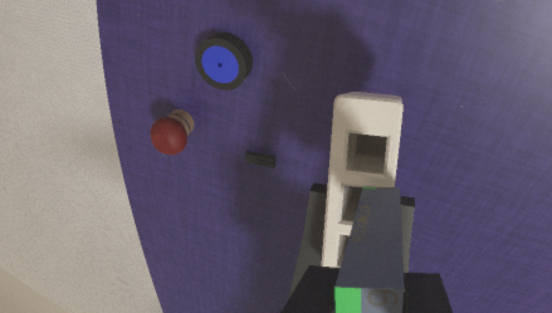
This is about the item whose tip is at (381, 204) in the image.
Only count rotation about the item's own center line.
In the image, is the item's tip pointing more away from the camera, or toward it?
Away
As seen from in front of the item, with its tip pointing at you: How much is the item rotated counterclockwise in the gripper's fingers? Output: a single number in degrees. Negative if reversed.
-3
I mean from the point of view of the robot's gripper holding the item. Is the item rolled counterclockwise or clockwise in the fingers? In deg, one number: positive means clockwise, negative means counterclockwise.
-3
